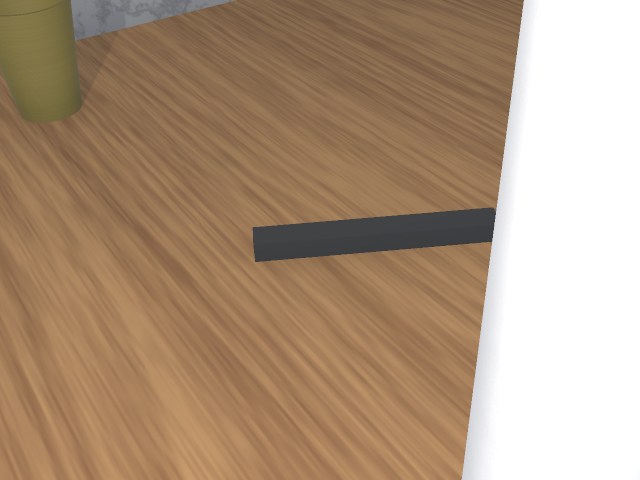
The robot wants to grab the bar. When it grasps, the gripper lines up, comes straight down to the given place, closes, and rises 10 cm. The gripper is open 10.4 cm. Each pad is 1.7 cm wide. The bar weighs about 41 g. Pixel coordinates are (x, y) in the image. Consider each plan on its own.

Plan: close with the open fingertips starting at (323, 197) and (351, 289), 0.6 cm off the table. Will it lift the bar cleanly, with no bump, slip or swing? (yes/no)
yes

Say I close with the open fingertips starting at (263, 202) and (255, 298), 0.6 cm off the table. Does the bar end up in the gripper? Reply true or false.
true

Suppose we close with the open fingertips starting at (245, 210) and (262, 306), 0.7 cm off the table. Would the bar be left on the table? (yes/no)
no

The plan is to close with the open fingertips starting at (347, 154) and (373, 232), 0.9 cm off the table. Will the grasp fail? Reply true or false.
true

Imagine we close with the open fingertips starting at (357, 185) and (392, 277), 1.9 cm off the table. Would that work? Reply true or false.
false

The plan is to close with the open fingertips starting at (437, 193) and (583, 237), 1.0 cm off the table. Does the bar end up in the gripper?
No

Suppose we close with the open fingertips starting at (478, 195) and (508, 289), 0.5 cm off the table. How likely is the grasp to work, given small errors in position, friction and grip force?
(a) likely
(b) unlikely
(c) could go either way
a

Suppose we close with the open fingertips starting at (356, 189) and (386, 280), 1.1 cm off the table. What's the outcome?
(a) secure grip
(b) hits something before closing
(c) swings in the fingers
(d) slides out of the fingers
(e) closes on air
a

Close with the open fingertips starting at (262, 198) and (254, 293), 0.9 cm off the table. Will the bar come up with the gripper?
Yes
